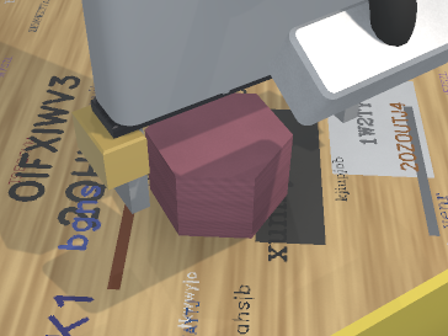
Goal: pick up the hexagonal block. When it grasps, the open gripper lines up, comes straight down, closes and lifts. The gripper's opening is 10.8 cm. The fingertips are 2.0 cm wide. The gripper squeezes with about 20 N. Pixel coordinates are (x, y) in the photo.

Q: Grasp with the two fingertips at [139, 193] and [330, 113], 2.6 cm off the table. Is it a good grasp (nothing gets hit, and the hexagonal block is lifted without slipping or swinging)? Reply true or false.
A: true
